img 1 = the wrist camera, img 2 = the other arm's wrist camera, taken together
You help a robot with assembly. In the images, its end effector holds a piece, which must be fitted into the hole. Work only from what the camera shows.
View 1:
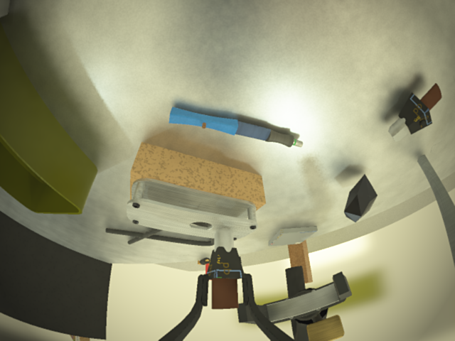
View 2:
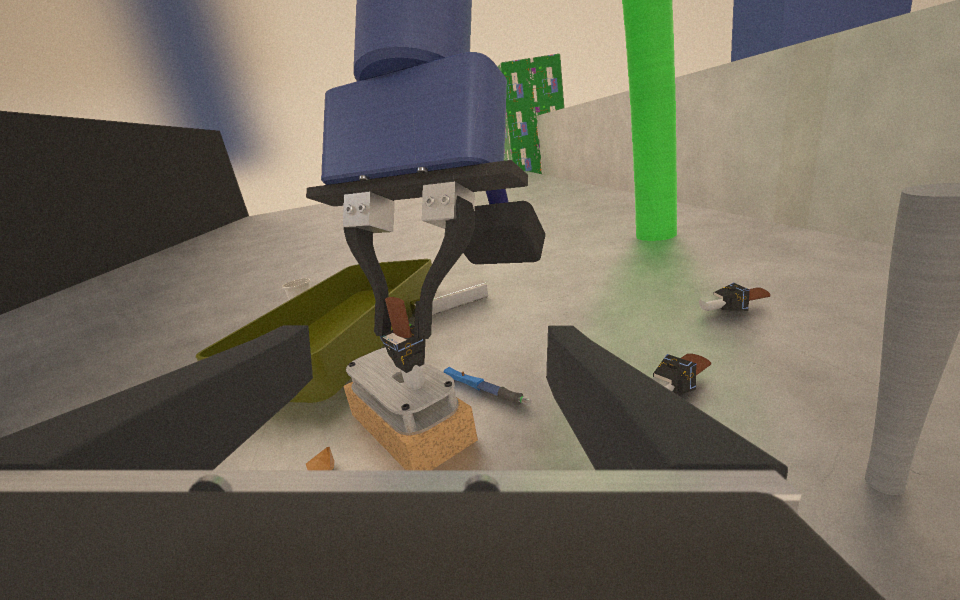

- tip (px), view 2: [415, 385]
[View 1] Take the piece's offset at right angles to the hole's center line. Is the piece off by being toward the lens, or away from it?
Away from the lens, 6 mm.
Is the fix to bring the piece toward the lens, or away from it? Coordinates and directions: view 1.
Toward the lens, 6 mm.
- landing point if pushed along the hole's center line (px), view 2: [415, 385]
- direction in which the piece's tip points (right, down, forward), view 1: [-0.02, -0.79, 0.62]
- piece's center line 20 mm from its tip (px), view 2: [406, 351]
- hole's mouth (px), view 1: [201, 226]
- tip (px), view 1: [223, 230]
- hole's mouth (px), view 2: [402, 376]
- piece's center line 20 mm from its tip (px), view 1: [224, 262]
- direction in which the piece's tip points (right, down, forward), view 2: [0.15, 0.92, 0.35]
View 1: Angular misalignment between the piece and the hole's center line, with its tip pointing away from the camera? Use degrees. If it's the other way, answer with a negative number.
0.0
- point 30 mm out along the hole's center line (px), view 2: [389, 326]
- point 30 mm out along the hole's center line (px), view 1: [199, 277]
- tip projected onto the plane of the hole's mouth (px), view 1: [223, 230]
